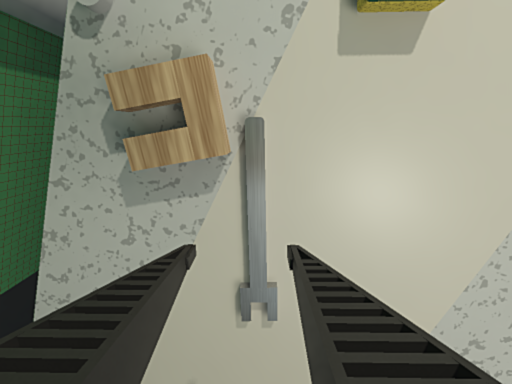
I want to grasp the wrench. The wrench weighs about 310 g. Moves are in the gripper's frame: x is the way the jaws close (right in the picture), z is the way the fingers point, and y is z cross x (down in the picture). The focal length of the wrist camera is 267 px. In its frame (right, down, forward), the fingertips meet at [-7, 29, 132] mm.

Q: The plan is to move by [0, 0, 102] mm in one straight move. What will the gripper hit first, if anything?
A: Nothing

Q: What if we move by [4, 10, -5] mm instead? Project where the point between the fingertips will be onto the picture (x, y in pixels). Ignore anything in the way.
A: [248, 273]

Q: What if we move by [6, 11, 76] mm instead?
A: [256, 218]

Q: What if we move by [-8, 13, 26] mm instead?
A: [231, 250]

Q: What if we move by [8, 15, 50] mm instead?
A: [258, 236]

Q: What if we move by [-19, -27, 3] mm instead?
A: [202, 194]

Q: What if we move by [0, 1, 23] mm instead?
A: [244, 233]

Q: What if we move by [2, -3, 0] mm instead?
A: [245, 243]

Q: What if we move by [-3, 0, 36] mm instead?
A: [240, 223]
